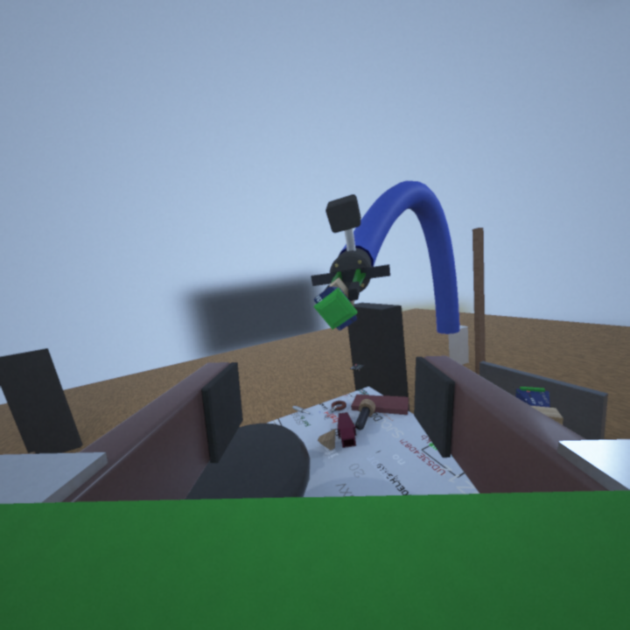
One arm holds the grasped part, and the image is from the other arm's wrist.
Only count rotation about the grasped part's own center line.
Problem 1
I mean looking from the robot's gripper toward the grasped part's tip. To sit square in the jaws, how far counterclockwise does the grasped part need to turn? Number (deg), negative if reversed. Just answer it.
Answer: 29.5
